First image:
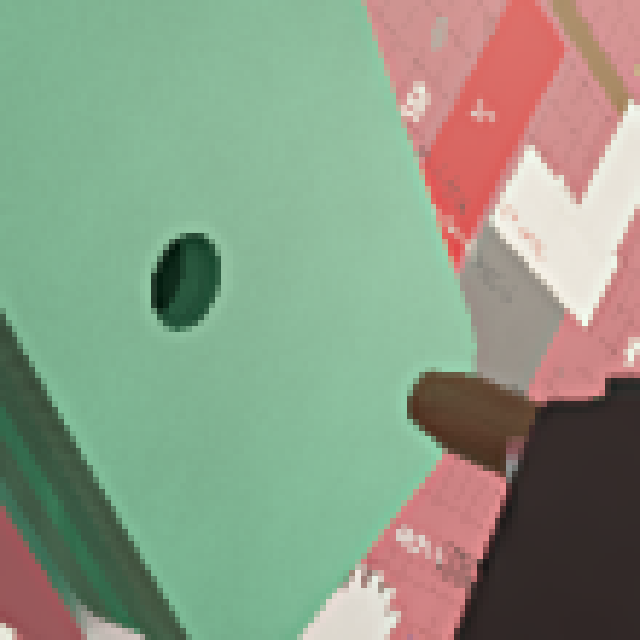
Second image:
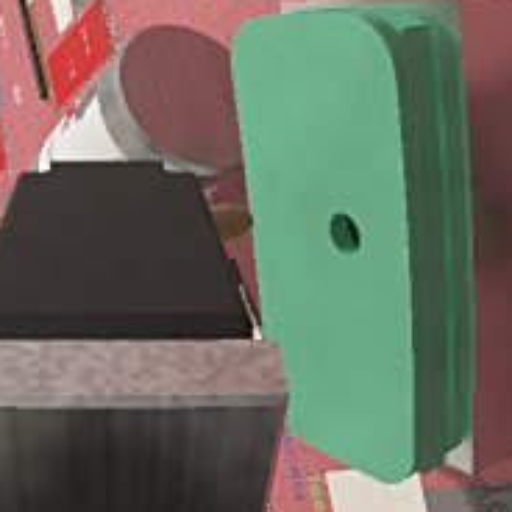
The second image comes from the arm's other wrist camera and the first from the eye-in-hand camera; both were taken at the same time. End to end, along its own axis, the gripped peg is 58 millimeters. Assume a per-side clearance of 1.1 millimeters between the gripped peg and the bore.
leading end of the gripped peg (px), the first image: (423, 396)
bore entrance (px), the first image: (186, 281)
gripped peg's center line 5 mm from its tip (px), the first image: (463, 414)
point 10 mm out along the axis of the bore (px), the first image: (257, 300)
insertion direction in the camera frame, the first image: [-0.87, -0.28, 0.42]
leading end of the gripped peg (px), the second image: (245, 220)
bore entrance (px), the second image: (344, 234)
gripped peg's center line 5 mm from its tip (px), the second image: (227, 223)
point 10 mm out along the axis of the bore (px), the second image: (312, 246)
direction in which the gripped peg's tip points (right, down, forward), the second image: [0.85, -0.17, 0.50]
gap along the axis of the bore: 26.2 mm
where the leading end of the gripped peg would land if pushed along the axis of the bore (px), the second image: (335, 190)
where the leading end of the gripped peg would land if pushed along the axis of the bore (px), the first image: (231, 340)
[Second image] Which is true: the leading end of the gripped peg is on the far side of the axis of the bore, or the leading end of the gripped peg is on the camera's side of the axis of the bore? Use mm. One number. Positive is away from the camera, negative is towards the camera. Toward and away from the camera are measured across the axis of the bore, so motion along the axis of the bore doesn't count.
-2.0
